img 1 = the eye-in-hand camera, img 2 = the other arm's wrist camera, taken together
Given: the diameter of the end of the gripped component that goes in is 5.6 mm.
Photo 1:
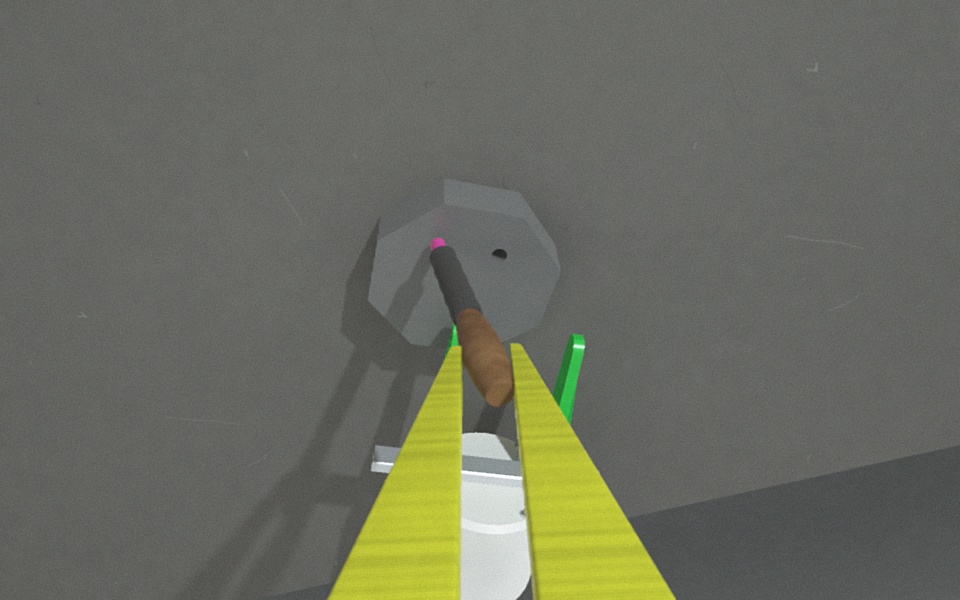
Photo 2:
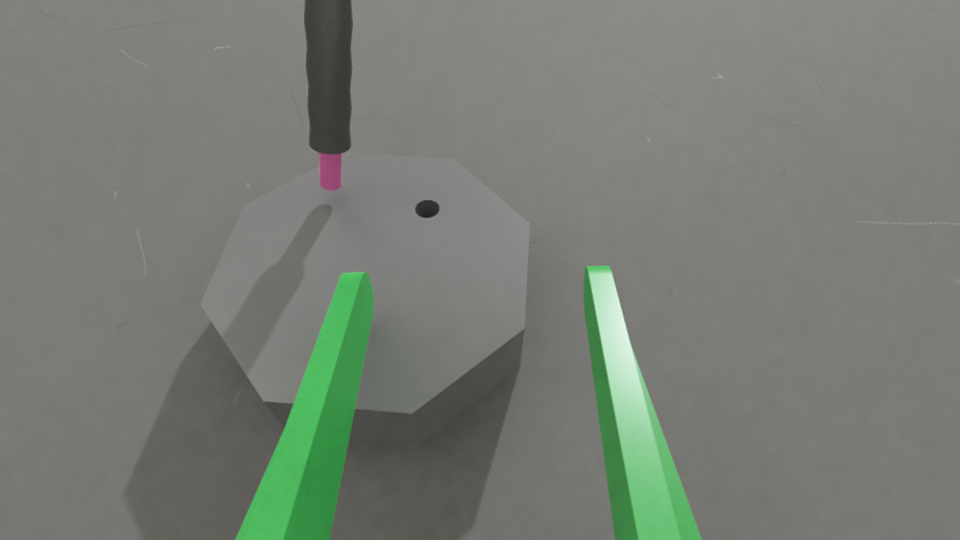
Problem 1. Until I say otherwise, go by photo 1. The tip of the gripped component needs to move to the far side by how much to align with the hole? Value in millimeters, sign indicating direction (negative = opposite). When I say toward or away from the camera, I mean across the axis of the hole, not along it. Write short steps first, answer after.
Photo 1: tip at (437, 244), hole at (499, 255)
Photo 2: tip at (330, 184), hole at (427, 208)
Let g be the gap along the axis, d the offset away from photo 1's camera, and s the offset to the right in photo 1
s ≈ -23.7 mm
In photo 1 it looks -6.7 mm out along the axis: 0.61 g + 0.79 d + 0.06 s = -6.7
In photo 2 it looks 8.7 mm out along the axis: 0.67 g - 0.74 d + 0.02 s = 8.7
Solving: g = 3.4 mm, d = -9.3 mm
So: 9.3
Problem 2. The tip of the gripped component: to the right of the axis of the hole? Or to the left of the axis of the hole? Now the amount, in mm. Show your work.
Tip at (437, 244), hole at (499, 255)
Gap along the axis ≈ 3.6 mm
Pushed straight in, it lands at (437, 238)
Its miss has a component of 61.0 px left
Scale that way ≈ 2.57 px/mm
Offset = 61.0 / 2.57 = 23.7 mm
So: left, 23.7 mm
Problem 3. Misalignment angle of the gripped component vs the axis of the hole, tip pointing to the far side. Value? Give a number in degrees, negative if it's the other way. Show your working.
Tip at (437, 244)
50 mm back along its center line: (465, 310)
If it were straight, that would be at (435, 336)
The difference has a component of 20.6 px to the near side
At about 2.3 px/mm, that's 20.6 / 2.3 = 9.0 mm
Its back end leans asin(9.0 / 50) = 10° that way, so its tip points to the far side
So: 10
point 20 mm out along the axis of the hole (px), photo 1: (502, 287)
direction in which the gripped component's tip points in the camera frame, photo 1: [-0.23, -0.49, 0.84]
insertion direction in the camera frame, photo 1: [-0.04, -0.66, 0.75]
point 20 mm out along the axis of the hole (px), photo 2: (420, 150)
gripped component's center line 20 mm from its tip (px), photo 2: (329, 113)
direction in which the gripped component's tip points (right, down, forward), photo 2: [-0.16, 0.74, 0.66]
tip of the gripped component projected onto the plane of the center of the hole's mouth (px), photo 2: (333, 194)
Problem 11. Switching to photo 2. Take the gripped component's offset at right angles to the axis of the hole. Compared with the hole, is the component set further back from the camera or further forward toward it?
Further back
